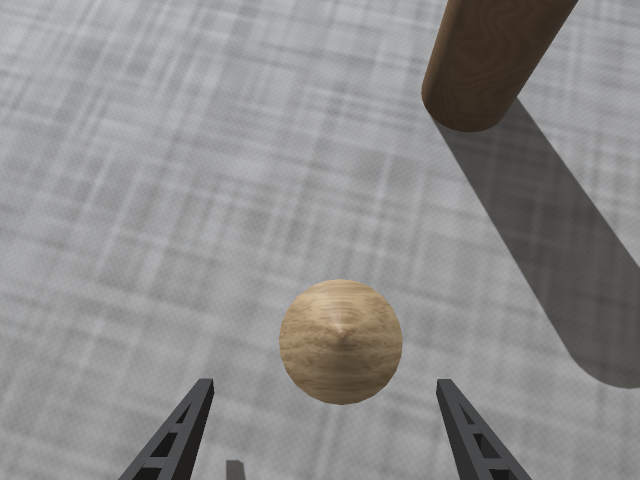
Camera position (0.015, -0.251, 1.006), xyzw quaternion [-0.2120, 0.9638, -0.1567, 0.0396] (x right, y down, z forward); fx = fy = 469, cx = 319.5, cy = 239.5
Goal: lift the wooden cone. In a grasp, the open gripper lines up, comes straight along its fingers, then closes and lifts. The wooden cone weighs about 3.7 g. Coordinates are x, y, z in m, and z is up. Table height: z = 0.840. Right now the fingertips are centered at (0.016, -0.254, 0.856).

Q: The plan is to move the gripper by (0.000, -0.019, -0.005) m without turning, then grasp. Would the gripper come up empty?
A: Yes

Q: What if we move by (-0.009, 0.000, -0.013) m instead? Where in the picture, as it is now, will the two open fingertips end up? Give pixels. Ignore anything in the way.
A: (247, 397) and (454, 398)

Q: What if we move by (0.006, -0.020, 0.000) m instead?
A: (227, 317) and (440, 317)
